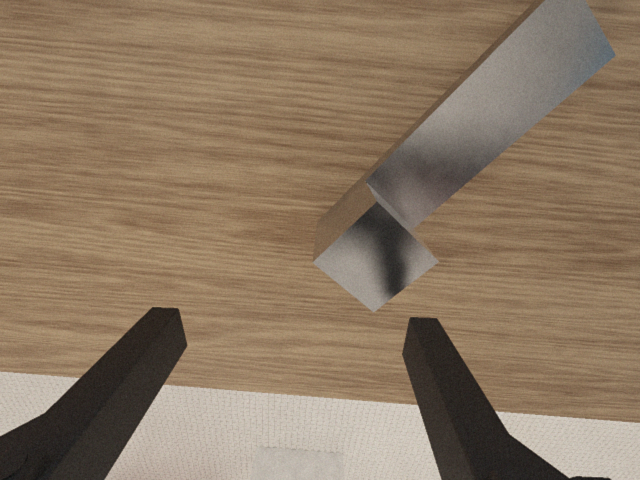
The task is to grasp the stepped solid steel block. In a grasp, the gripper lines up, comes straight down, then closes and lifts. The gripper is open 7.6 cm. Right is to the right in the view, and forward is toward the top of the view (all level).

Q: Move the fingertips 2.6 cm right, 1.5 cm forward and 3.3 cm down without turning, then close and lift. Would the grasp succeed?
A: Yes

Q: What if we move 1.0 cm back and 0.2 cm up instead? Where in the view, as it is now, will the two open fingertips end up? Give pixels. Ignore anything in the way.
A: [187, 354] and [403, 363]

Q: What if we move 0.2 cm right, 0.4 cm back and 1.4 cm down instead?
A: [208, 312] and [400, 319]

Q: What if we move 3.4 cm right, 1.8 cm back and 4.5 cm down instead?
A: [297, 294] and [443, 300]

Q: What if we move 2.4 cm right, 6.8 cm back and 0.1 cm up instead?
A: [268, 449] and [441, 457]
